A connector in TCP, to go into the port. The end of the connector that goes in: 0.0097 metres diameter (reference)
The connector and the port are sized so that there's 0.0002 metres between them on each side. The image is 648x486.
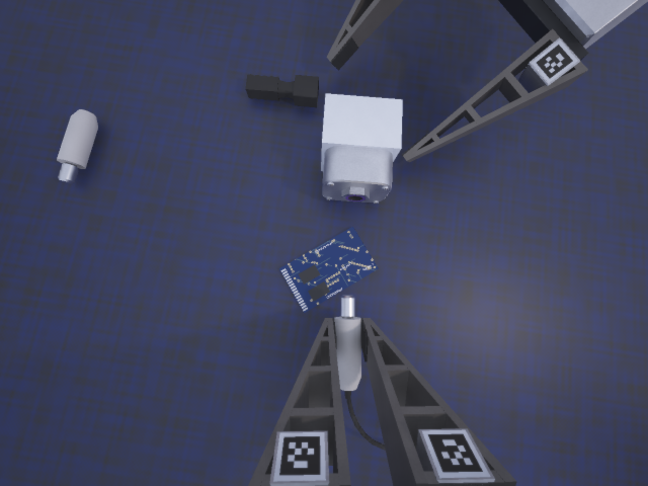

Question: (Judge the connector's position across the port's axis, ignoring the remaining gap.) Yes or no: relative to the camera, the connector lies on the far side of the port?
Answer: No
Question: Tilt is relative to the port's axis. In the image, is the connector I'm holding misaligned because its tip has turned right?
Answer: No
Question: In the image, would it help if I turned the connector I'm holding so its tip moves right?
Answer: Yes
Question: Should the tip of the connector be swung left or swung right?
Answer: It should be swung right.
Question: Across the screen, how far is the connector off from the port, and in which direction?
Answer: 1.6 mm to the left
